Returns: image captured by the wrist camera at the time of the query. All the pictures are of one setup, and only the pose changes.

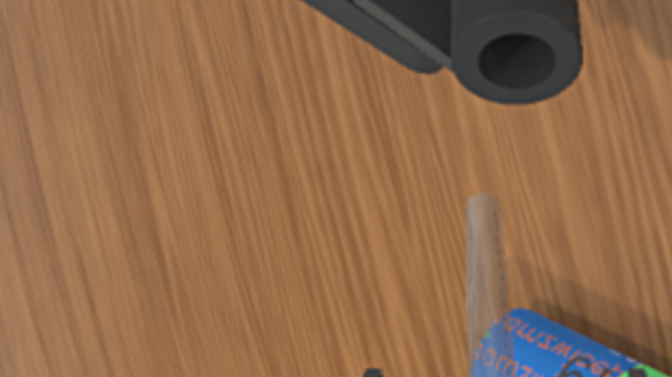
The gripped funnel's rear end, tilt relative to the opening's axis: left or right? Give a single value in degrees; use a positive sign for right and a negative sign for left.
2

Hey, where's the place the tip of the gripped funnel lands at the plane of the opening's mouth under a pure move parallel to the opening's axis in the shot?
x=482, y=77

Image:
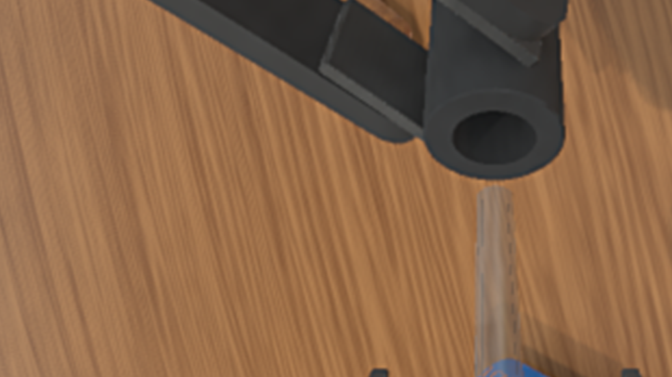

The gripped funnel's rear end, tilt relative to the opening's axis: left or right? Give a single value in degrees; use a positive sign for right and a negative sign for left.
1

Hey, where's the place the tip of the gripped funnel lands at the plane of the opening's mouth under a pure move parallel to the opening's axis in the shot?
x=495, y=146

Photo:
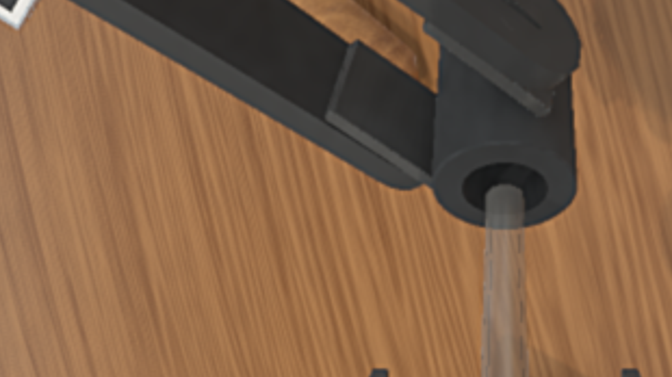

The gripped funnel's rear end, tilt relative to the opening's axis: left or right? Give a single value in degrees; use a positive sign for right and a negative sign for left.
0

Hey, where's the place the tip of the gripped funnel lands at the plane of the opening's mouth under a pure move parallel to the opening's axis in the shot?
x=504, y=189

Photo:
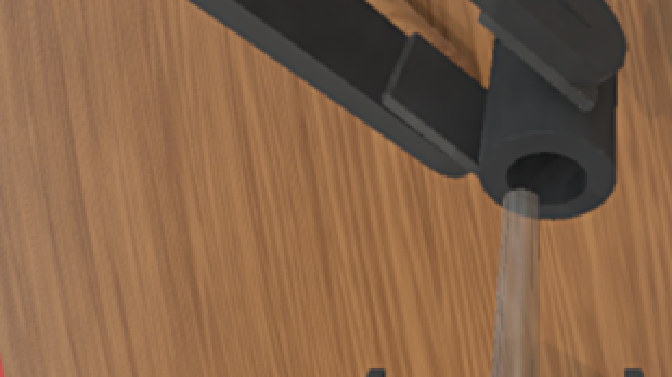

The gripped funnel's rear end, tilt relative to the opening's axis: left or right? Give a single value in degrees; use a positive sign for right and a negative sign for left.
2

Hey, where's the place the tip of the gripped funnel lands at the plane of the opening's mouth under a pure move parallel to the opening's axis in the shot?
x=524, y=162

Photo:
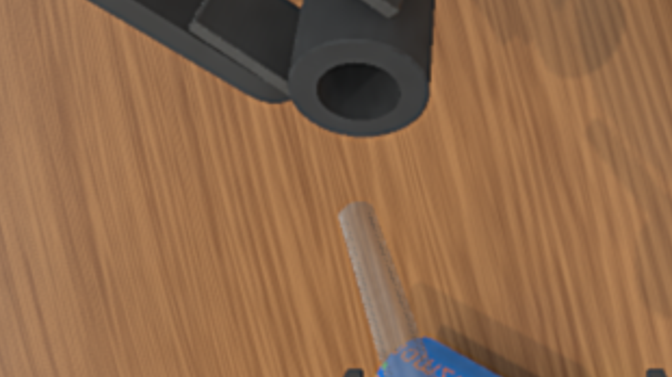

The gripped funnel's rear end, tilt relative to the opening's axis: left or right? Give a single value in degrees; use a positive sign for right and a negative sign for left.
18

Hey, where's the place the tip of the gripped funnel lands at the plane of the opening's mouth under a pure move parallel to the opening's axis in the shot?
x=364, y=134

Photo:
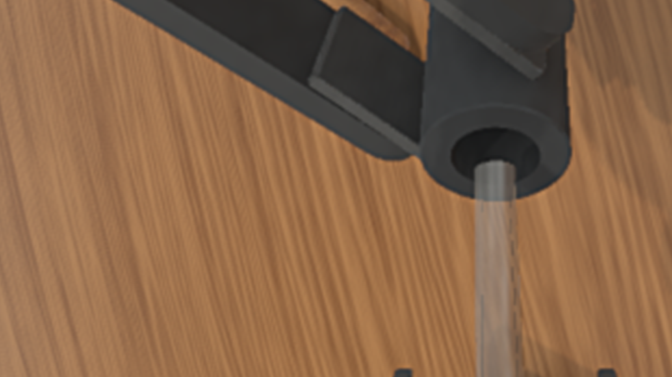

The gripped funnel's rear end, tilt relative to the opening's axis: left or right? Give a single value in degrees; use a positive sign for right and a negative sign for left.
1

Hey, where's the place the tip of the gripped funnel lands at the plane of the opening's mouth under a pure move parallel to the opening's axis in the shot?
x=495, y=148
